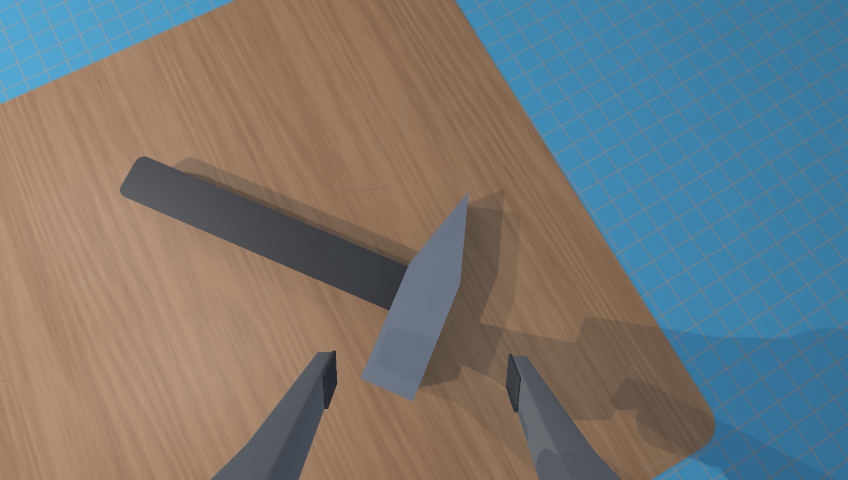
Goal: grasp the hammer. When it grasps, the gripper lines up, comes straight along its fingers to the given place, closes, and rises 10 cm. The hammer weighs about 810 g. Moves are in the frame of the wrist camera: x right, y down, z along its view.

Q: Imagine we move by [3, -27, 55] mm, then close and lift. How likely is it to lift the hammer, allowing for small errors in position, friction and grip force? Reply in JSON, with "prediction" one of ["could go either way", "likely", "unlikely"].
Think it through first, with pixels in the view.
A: Open fingertips: [363, 293] and [492, 296]
Their height above the table: 11 mm
Way in: a finger hits the hammer at [359, 297].
Answer: {"prediction": "unlikely"}
